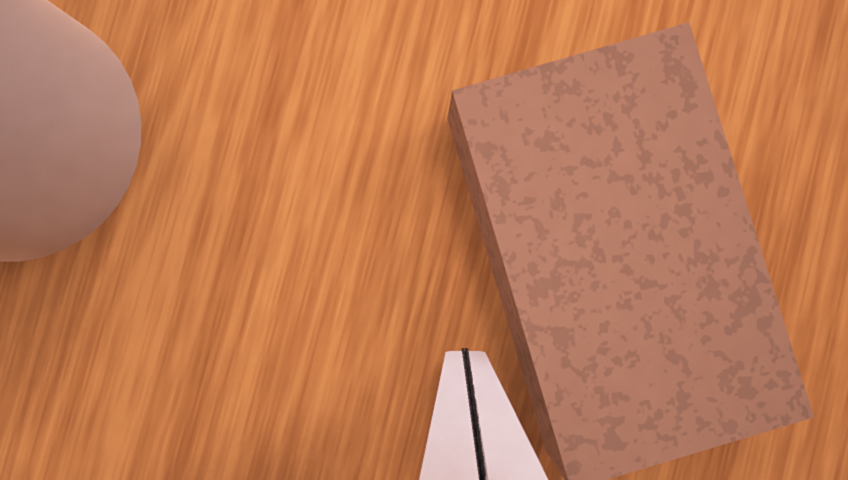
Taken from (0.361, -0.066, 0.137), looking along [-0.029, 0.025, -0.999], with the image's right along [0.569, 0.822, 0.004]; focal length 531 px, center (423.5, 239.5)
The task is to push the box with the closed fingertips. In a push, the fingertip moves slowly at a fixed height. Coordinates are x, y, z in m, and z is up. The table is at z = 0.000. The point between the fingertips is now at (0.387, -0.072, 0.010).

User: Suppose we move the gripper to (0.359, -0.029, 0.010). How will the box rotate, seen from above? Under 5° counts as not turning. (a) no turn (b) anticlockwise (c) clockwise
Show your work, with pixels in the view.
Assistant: The push goes from (464, 363) to (544, 163).
In the view, it goes mostly up.
The center of mass is at (612, 252).
The push's line passes left of the center of mass.
Pushing up, left of the center of mass, turns it clockwise.
Answer: c

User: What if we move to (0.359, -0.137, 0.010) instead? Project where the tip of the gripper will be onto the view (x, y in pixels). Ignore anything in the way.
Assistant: (167, 423)

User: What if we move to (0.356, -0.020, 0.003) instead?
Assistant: (560, 140)
